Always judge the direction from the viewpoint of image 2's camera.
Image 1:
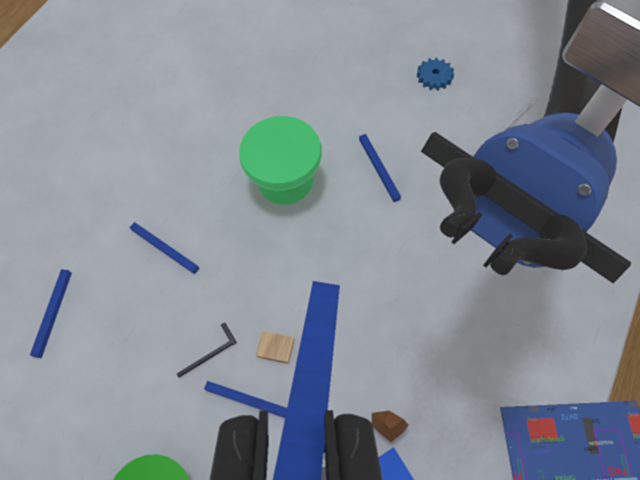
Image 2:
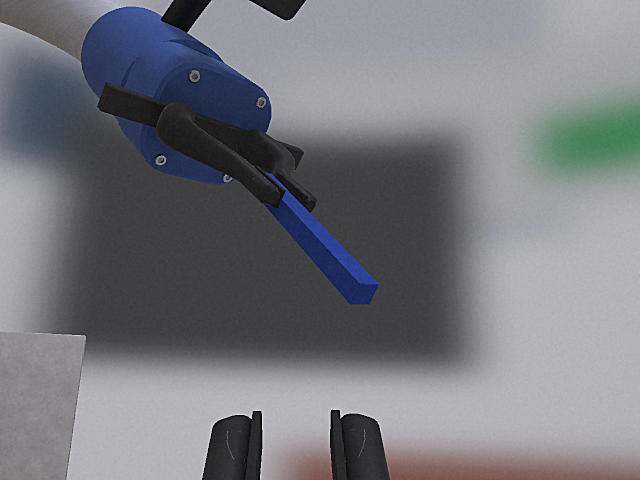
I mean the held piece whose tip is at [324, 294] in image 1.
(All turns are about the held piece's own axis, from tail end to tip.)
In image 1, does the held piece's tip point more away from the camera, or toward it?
Away
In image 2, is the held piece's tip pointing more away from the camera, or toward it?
Toward
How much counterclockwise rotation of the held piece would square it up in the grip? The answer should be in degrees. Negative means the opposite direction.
-7
